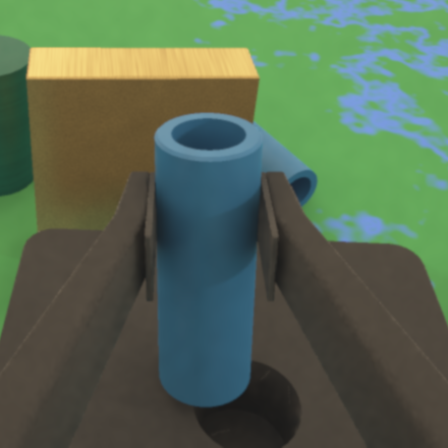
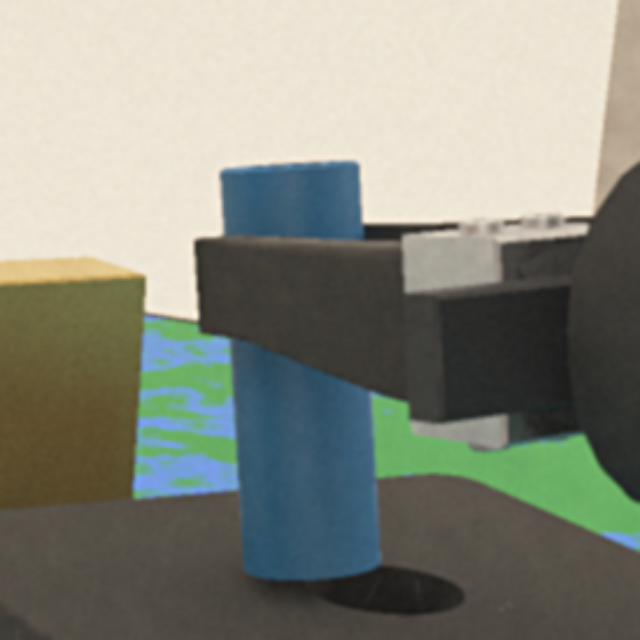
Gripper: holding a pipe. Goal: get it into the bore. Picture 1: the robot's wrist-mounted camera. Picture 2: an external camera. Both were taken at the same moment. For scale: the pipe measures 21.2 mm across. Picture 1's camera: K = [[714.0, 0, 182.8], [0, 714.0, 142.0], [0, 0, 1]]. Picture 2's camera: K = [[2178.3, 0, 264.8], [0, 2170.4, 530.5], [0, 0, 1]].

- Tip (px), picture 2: [311, 565]
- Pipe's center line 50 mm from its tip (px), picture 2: [293, 240]
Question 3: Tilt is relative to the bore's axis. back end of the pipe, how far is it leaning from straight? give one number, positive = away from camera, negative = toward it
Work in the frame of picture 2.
+5°
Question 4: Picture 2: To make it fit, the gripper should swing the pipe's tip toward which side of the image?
Left
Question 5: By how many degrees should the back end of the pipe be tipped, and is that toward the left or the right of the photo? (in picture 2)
8°, toward the right.
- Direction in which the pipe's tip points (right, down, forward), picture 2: [0.06, 0.98, 0.19]
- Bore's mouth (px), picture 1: [247, 404]
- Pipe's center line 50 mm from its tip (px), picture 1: [207, 184]
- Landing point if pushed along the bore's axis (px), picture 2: [310, 583]
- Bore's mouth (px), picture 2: [385, 588]
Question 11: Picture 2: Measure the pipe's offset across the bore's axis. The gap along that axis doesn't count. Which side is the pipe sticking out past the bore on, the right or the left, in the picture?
left
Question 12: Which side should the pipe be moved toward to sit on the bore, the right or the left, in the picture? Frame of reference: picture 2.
right
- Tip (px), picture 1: [204, 371]
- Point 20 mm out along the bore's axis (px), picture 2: [397, 464]
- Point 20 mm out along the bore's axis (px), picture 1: [258, 347]
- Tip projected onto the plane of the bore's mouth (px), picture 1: [203, 379]
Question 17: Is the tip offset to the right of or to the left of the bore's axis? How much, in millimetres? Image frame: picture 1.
Left, 10.8 mm
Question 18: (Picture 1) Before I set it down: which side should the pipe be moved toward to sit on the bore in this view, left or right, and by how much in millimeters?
Right, 10.8 millimeters
